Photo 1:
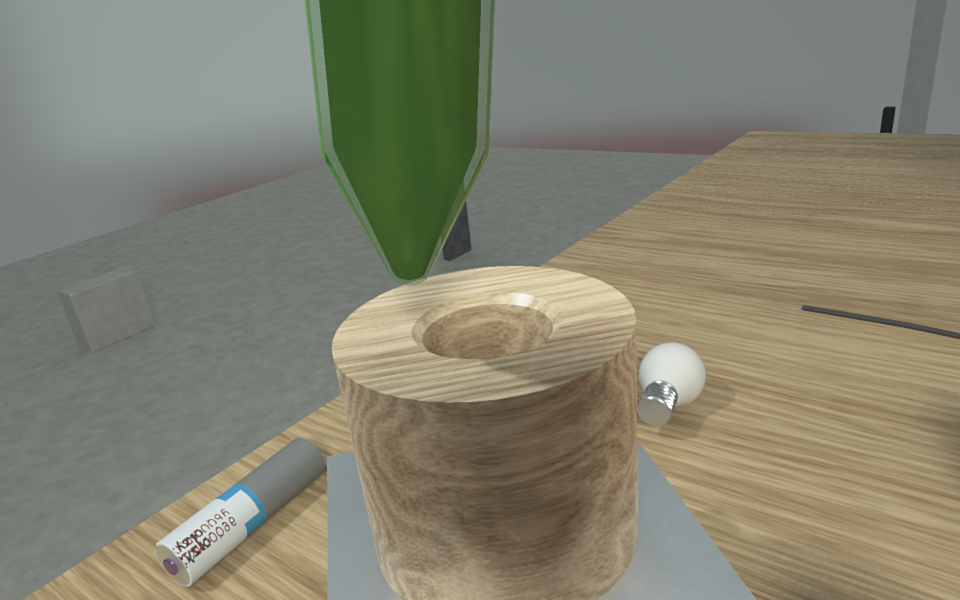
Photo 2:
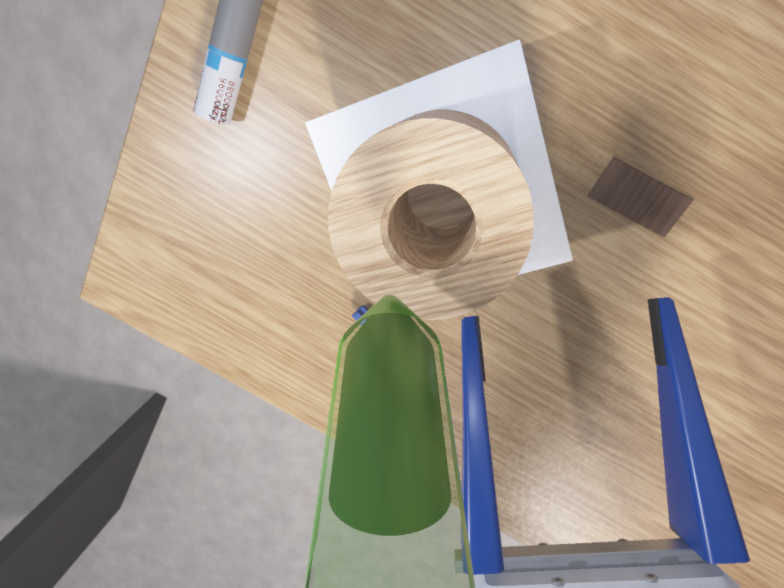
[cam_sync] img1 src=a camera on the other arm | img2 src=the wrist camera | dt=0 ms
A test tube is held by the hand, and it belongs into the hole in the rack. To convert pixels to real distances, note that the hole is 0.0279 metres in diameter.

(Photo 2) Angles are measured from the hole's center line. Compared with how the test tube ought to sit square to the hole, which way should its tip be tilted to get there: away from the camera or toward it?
Away from the camera
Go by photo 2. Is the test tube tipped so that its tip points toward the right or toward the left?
Its tip points toward the left.
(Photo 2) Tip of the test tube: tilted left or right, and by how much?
Left by 12°
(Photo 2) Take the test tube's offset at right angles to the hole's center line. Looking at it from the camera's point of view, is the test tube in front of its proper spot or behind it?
behind
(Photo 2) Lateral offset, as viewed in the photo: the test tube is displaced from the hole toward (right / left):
Left
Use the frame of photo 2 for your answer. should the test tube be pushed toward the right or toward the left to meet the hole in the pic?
toward the right
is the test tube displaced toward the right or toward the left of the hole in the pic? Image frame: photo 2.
toward the left
